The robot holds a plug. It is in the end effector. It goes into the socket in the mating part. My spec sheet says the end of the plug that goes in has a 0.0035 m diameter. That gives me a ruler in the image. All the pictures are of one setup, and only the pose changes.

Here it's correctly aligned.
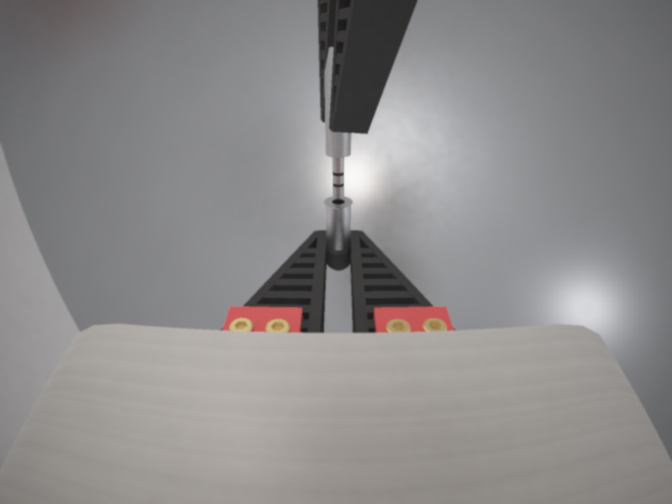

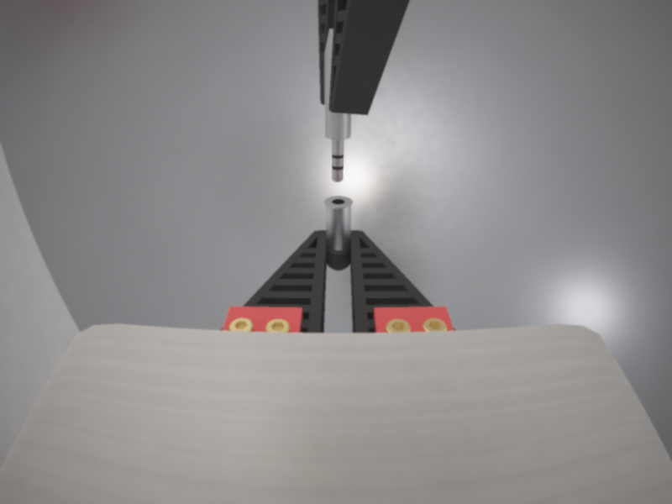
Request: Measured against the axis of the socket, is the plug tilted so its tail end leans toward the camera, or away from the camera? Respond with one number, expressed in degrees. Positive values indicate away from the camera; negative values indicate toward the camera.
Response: -1

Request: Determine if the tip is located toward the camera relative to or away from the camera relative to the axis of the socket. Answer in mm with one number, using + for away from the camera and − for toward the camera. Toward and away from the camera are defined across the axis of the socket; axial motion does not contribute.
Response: +1.1

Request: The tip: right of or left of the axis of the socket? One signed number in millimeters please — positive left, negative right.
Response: +0.2
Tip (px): (337, 180)
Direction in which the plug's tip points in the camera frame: [-0.01, 0.84, 0.55]

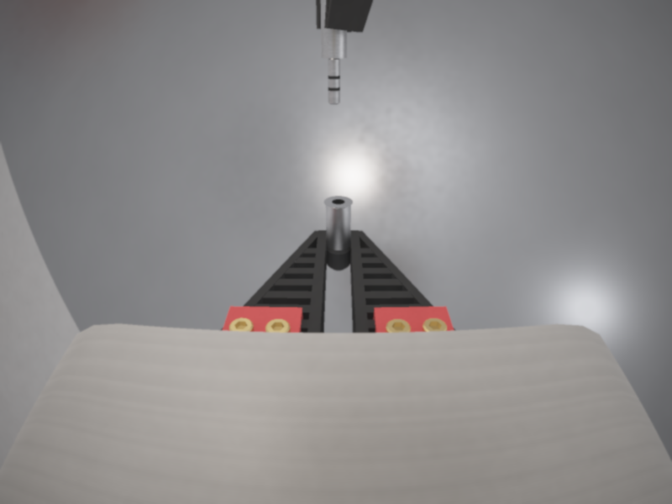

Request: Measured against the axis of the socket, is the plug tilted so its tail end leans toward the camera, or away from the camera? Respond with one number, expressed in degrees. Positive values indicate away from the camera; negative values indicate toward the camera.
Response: 0

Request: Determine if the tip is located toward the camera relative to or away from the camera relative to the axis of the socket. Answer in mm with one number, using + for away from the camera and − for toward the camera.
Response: +8.0

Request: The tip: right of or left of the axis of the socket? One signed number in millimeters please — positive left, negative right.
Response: +1.2
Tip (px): (334, 104)
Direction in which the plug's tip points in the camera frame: [0.00, 0.85, 0.53]

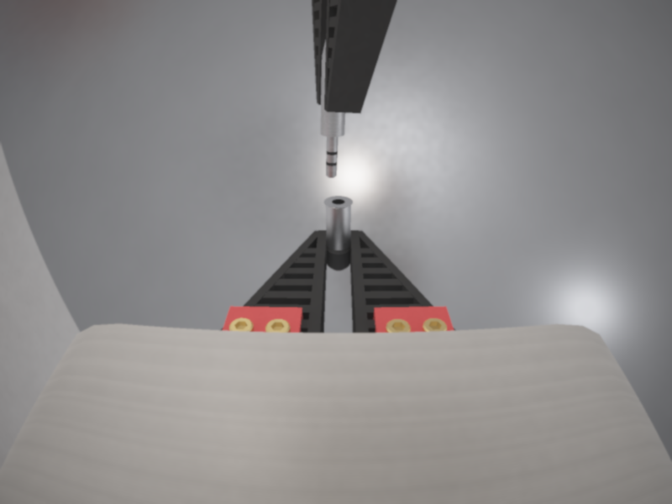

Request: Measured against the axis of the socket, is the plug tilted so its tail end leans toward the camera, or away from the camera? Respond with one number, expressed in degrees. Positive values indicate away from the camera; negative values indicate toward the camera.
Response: +1

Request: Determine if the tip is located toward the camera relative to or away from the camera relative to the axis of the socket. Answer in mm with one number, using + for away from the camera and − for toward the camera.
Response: +7.5

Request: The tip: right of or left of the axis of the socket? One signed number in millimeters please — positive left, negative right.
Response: +2.2
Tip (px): (331, 176)
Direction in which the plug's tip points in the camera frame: [-0.03, 0.85, 0.52]

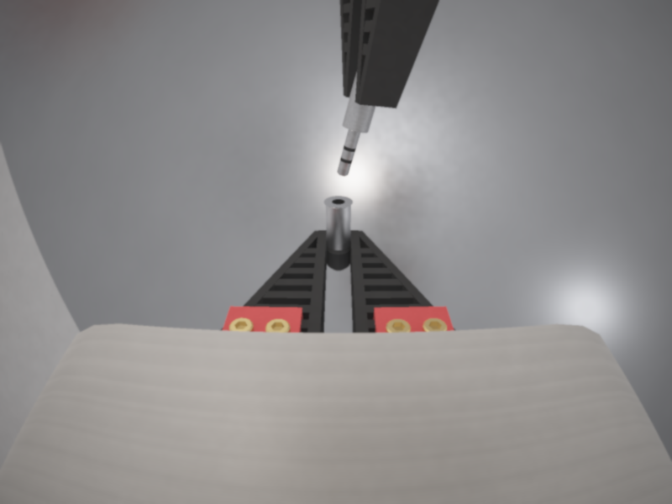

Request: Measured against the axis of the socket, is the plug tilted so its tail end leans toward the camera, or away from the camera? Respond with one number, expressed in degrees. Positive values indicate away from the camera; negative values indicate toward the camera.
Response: 0

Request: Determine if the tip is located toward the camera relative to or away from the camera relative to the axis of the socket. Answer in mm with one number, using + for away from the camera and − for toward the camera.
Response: -4.2

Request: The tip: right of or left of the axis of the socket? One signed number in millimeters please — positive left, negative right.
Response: -1.1
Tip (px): (342, 174)
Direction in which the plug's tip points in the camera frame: [-0.25, 0.83, 0.51]

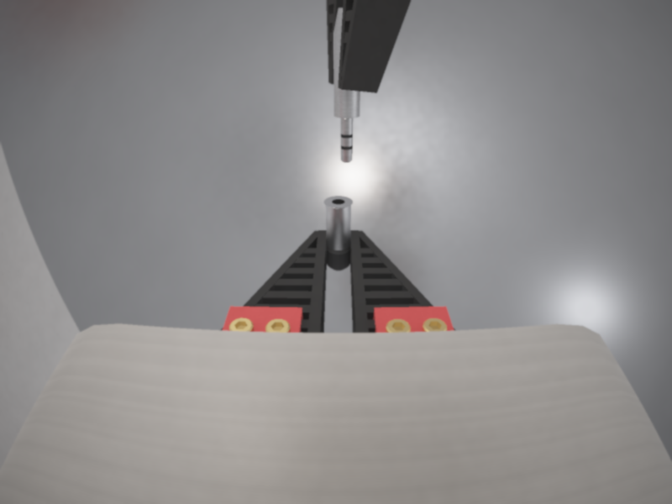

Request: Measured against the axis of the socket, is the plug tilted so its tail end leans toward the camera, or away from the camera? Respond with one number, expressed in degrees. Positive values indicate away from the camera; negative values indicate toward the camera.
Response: 0

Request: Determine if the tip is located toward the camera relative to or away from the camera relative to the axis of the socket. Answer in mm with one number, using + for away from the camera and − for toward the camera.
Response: +2.0

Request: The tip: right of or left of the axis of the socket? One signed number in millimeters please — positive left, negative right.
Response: -2.4
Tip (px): (346, 161)
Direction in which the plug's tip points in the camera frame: [0.00, 0.85, 0.53]

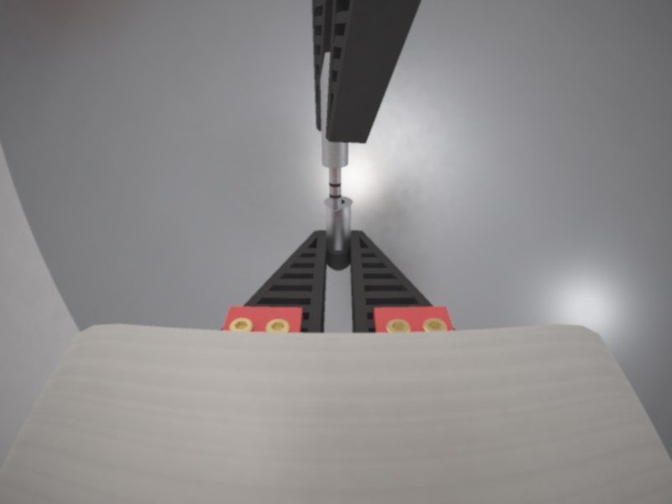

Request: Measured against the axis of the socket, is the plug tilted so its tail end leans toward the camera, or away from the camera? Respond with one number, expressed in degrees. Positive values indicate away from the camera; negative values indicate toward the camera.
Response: 0

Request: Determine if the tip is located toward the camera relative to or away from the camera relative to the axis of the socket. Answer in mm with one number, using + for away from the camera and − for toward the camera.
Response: -5.4

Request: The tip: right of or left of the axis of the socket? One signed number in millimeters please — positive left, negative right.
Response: +0.9
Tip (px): (335, 209)
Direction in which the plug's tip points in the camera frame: [0.00, 0.85, 0.53]

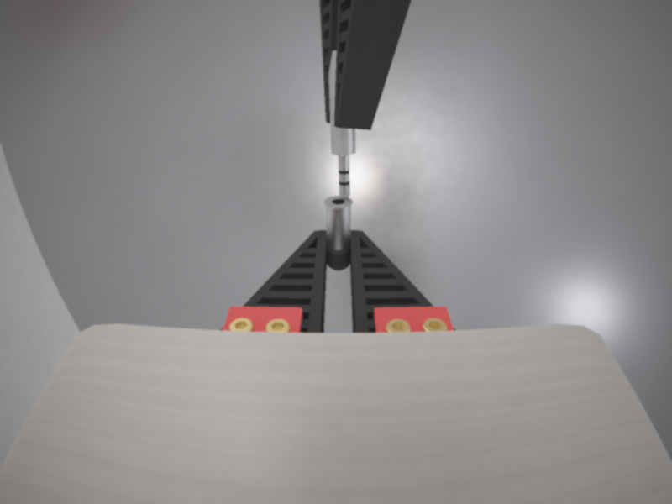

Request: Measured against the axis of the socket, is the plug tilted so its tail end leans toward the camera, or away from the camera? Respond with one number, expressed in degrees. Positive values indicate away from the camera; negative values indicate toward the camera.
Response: +7

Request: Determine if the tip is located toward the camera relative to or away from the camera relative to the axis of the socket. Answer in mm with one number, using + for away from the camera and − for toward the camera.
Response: +3.1

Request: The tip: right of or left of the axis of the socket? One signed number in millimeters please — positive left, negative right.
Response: -1.9
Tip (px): (344, 196)
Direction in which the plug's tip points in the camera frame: [0.03, 0.90, 0.43]
